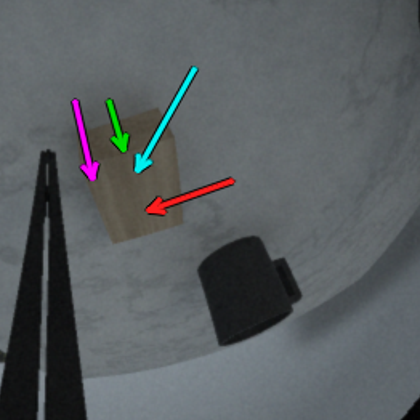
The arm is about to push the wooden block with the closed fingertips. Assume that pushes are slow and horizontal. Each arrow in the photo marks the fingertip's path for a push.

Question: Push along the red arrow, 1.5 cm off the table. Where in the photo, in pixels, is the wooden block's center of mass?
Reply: [135, 183]

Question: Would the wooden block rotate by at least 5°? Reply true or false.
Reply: true
